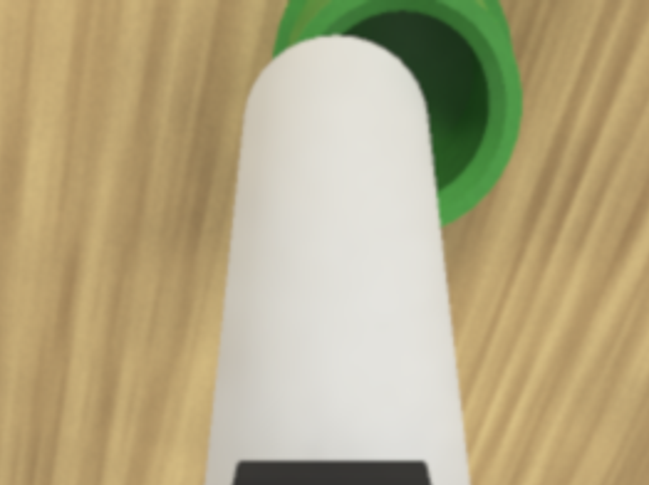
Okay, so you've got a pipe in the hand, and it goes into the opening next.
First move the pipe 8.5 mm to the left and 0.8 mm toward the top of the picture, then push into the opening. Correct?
No. That move goes the wrong way. Swing the pipe's back end 14° toward the top of the picture, pivoting on its leading end. Shift the pipe 8.5 mm to the right and 0.8 mm toward the top of the picture. Then guide it straight in.
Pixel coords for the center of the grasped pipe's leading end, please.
[335, 130]
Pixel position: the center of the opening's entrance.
[399, 114]
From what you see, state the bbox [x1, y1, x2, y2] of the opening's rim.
[308, 13, 490, 207]
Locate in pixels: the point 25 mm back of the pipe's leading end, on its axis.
[336, 237]
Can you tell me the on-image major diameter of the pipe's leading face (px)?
183
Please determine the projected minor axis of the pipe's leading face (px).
176
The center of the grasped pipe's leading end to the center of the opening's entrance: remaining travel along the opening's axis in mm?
Can't tell exactly from nearly end-on: about 0 to 14 mm. A side view would settle it.
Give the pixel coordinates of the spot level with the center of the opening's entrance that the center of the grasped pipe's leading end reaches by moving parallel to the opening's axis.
[335, 120]
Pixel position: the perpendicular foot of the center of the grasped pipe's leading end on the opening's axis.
[401, 124]
